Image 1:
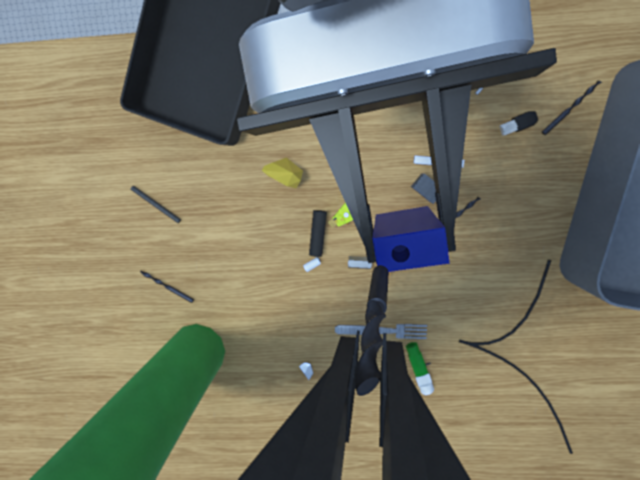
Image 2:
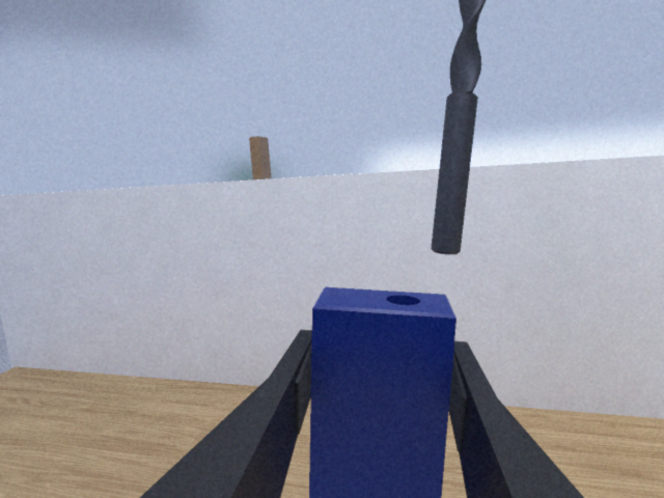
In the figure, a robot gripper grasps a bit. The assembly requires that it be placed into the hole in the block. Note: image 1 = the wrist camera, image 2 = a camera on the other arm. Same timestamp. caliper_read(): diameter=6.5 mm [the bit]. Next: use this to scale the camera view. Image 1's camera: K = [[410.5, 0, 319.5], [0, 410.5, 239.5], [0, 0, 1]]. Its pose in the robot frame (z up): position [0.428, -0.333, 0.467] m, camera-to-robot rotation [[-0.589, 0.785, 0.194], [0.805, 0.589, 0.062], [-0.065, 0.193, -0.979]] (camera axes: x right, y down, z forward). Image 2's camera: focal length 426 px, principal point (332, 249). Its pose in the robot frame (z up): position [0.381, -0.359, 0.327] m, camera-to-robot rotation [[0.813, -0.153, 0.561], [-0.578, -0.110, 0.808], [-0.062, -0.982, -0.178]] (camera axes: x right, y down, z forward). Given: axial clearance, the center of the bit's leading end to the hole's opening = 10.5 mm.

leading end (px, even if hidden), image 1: (380, 272)
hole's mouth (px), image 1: (400, 253)
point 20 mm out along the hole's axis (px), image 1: (402, 266)
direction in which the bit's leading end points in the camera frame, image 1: [0.18, -0.26, 0.95]
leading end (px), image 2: (445, 252)
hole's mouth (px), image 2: (403, 299)
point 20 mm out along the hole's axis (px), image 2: (408, 211)
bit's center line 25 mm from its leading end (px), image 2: (457, 139)
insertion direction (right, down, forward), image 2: [-0.03, 0.98, 0.19]
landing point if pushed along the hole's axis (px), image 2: (441, 297)
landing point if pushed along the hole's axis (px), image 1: (380, 265)
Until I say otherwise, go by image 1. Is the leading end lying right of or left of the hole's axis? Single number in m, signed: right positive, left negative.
-0.0080
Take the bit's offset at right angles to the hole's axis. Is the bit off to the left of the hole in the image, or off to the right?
It's off to the left.
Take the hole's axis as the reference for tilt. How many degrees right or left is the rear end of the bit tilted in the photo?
2° left.
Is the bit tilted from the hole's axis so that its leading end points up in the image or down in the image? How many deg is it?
3 degrees up
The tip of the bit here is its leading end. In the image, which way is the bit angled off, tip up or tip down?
Tip up
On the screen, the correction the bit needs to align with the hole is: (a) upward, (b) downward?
(a) upward
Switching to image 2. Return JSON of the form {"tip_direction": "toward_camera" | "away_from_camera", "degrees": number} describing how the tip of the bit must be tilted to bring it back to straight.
{"tip_direction": "away_from_camera", "degrees": 3}
